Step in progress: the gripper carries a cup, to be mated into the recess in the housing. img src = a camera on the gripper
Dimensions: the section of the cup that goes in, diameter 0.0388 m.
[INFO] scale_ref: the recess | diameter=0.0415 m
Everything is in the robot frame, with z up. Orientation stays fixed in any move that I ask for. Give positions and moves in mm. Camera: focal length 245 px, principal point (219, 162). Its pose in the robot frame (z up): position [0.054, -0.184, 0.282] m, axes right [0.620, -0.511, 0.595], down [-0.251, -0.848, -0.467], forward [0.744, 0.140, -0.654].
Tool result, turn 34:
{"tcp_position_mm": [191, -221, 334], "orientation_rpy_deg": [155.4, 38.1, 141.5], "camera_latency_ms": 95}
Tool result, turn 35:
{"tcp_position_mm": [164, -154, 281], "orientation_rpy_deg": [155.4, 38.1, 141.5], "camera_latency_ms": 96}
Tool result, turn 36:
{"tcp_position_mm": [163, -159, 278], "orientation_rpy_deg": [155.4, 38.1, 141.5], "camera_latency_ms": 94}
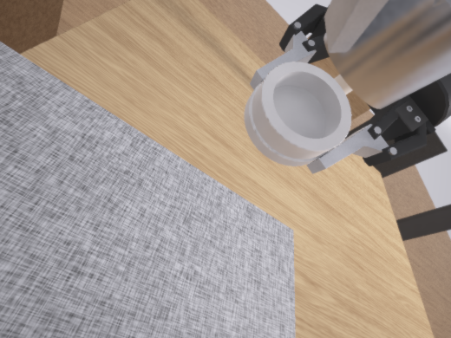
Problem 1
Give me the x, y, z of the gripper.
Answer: [163, -159, 278]
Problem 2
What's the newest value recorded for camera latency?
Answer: 94 ms
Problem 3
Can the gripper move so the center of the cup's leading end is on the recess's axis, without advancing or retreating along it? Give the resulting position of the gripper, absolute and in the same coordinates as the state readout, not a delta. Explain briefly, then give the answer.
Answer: Now at [163, -159, 278]
Move by [2, 3, 1]
x: 163 + 2 = 165
y: -159 + 3 = -156
z: 278 + 1 = 279
Final answer: [165, -156, 279]
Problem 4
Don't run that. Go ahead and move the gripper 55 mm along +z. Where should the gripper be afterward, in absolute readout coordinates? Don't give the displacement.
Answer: [163, -159, 333]
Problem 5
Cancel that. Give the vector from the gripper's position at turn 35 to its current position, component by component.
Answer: [-1, -5, -3]
